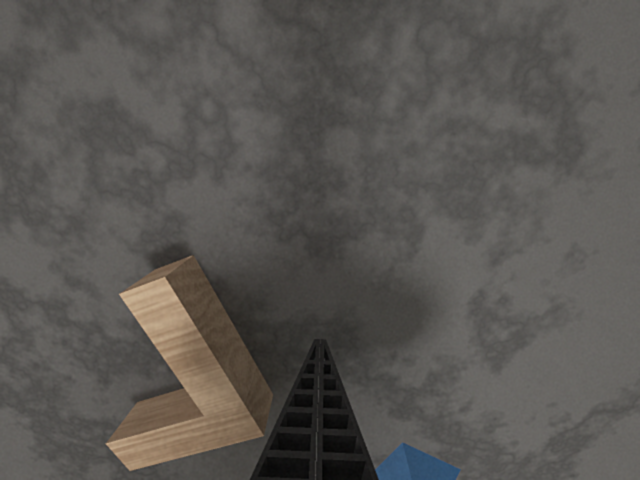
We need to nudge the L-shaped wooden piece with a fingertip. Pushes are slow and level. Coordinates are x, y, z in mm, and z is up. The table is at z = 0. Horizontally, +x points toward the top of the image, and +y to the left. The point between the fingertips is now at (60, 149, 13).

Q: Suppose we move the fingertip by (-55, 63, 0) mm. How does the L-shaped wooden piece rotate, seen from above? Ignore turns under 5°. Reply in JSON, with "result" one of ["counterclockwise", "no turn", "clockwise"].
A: {"result": "clockwise"}

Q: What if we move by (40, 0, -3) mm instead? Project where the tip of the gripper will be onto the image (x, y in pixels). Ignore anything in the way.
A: (320, 269)

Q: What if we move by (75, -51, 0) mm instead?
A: (444, 194)

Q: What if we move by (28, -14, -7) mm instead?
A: (348, 289)
